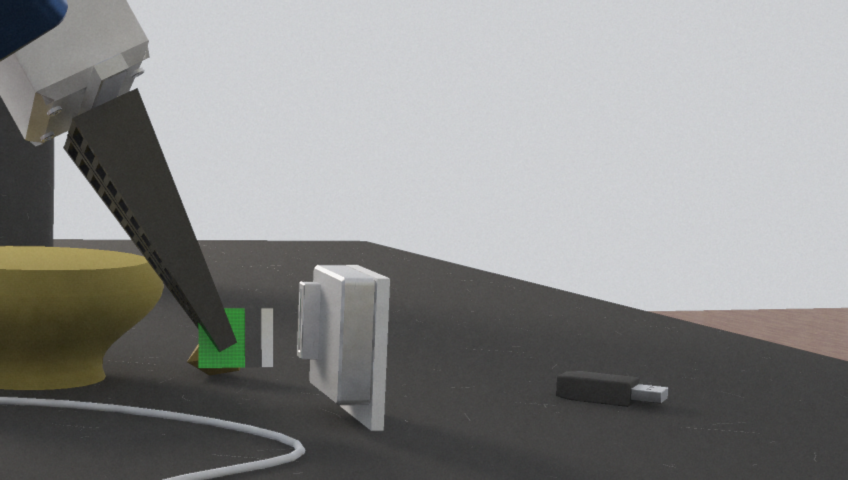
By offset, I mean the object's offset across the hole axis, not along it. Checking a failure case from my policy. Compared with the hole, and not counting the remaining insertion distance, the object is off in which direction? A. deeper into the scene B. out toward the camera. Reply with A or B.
B
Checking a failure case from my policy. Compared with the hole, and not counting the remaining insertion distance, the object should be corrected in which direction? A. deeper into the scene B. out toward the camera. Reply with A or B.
A
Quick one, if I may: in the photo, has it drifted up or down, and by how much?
Down, 6.1 mm
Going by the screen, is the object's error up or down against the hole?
The error is down on the screen.
